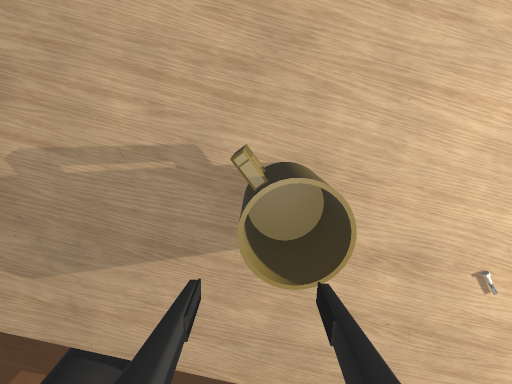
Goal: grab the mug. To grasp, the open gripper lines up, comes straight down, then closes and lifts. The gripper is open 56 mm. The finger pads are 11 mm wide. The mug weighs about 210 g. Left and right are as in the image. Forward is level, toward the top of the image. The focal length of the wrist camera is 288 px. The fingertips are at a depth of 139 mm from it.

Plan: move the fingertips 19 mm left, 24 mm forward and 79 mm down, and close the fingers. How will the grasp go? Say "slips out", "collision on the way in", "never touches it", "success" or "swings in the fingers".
success
